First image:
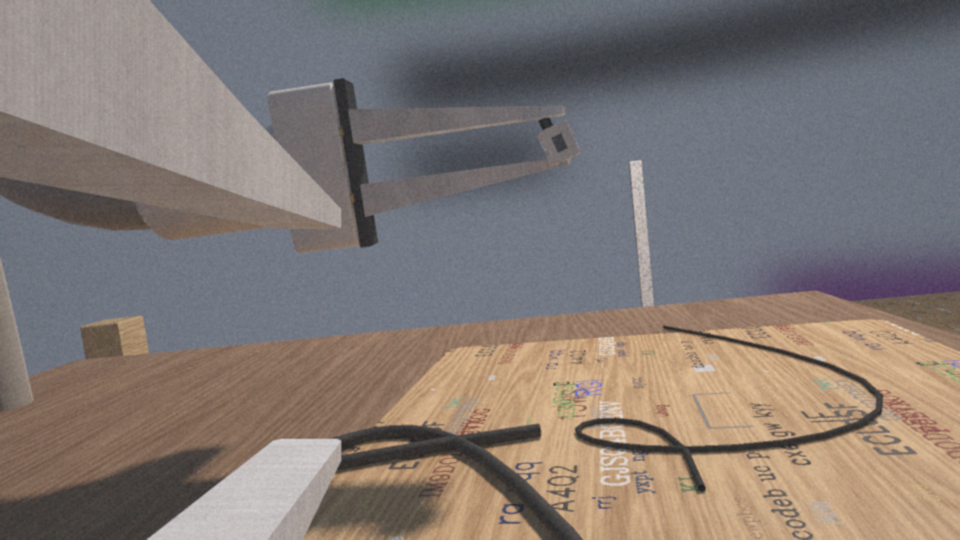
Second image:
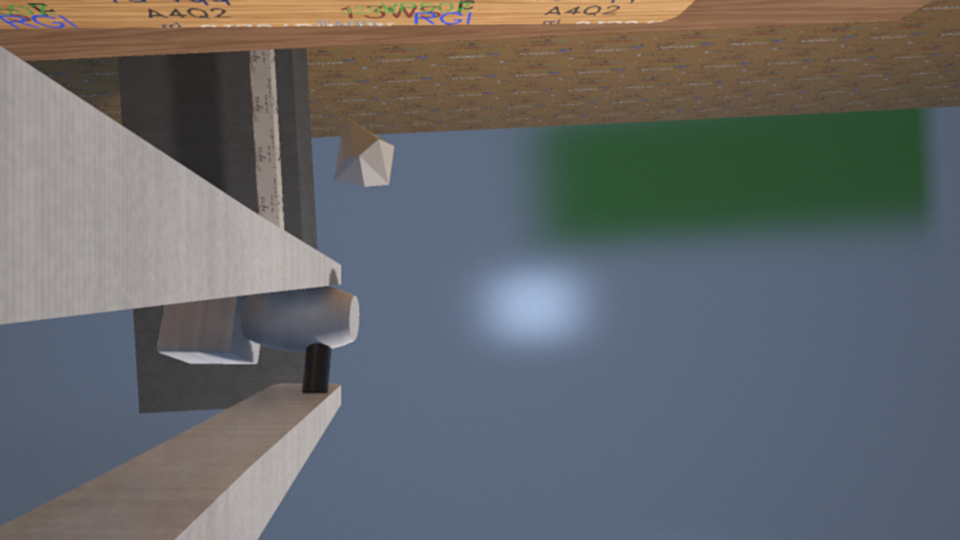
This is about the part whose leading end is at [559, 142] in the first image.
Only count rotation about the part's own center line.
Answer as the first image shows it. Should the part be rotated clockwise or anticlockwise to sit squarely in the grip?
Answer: Clockwise
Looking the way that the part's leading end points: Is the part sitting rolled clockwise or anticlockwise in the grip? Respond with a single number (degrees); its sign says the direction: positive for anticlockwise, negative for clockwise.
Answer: -18
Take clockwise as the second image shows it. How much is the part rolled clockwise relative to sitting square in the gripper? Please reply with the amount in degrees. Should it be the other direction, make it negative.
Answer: +18
